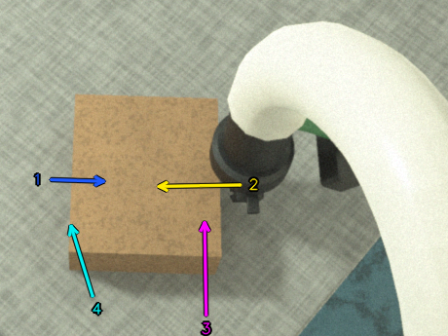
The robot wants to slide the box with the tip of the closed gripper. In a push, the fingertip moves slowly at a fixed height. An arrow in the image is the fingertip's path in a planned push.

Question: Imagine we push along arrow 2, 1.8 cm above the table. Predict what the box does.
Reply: It slides along with almost no turn.
